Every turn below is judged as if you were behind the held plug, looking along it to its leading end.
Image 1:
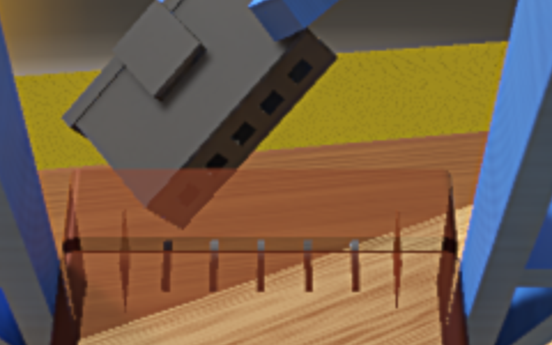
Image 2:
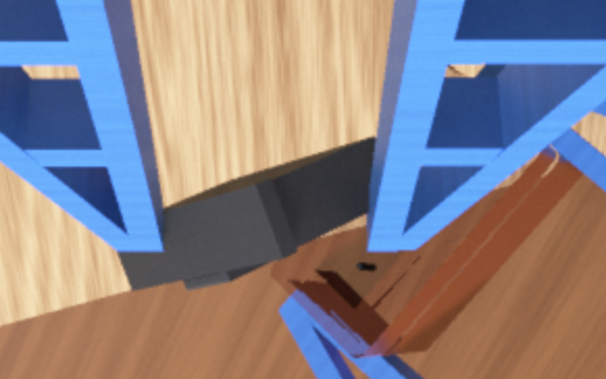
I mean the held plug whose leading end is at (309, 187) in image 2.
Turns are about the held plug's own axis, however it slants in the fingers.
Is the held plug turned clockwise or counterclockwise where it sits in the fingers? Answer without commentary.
counterclockwise
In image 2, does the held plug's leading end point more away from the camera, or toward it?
away
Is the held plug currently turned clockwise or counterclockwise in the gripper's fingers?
counterclockwise
